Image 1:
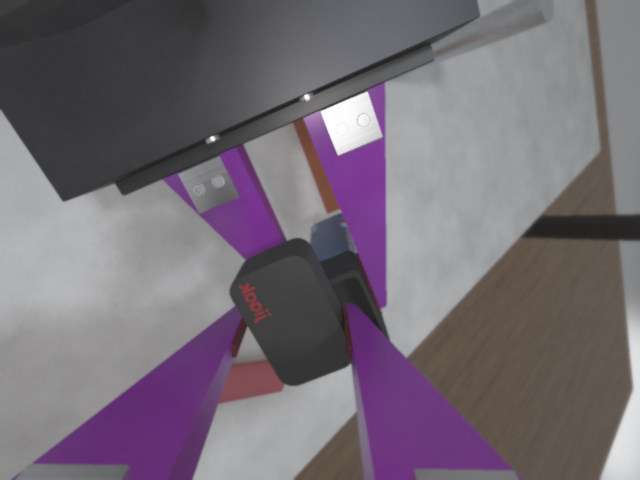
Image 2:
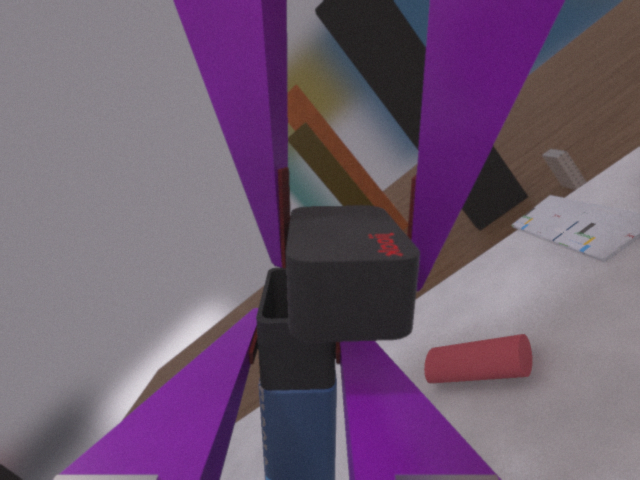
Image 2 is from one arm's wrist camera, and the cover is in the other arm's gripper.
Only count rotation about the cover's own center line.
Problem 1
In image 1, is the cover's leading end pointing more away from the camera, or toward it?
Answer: Away

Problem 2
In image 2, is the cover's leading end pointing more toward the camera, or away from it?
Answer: Away

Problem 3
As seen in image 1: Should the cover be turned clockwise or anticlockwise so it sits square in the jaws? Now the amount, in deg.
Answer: Clockwise, 26°
